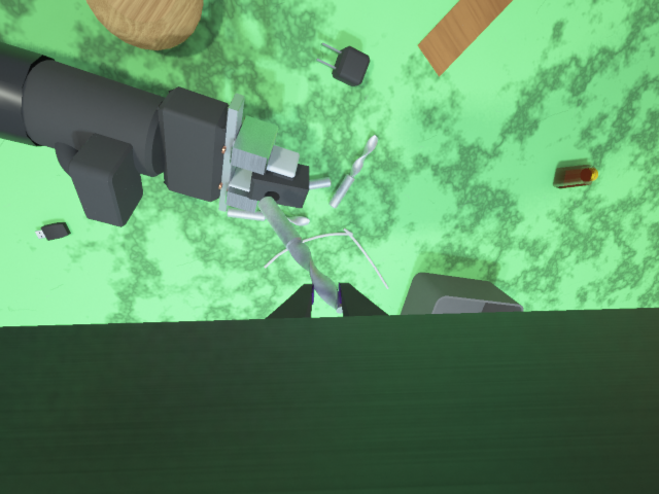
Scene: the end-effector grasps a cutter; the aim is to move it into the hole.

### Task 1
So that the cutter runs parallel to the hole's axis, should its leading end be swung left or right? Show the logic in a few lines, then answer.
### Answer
Leading end at x=265, y=202
50 mm back along its center line: x=308, y=263
If it were straight, that would be at x=257, y=277
The difference has a component of 49.0 px right
At about 1.99 px/mm, that's 49.0 / 1.99 = 24.6 mm
Its back end leans asin(24.6 / 50) = 29° that way, so its leading end points left
Answer: Right

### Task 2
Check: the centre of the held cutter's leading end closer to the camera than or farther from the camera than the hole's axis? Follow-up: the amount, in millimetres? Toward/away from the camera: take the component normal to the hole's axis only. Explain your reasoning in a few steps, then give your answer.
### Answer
Leading end at x=265, y=202, hole at x=272, y=196
Gap along the axis ≈ 26.6 mm
Pushed straight in, it lands at x=268, y=170
Its miss has a component of 25.8 px closer to the camera
Scale that way ≈ 1.08 px/mm
Offset = 25.8 / 1.08 = 23.9 mm
Answer: 23.9 mm closer

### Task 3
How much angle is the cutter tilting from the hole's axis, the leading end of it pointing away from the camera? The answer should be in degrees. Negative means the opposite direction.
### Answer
8
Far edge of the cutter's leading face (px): x=265, y=207
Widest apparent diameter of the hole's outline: 16 px
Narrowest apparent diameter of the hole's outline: 10 px
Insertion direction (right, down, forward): [-0.03, -0.83, 0.56]
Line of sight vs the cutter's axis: 49°
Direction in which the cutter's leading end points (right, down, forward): [-0.53, -0.69, 0.49]
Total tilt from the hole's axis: 30°
